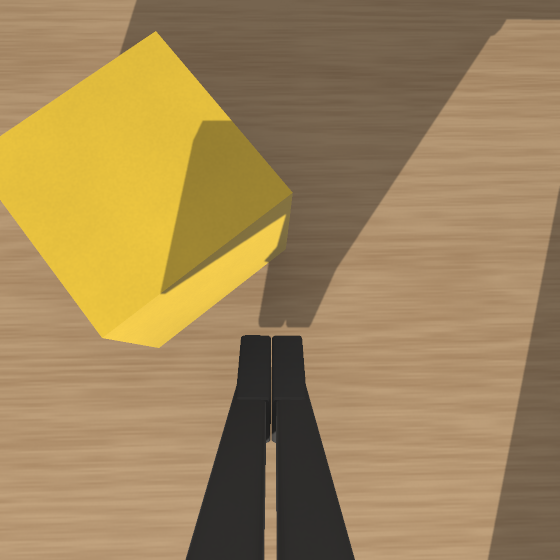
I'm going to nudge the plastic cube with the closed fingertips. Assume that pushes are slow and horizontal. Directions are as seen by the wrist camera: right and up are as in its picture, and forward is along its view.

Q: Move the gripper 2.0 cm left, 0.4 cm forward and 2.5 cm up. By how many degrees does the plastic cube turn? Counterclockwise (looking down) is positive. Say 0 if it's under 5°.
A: 0
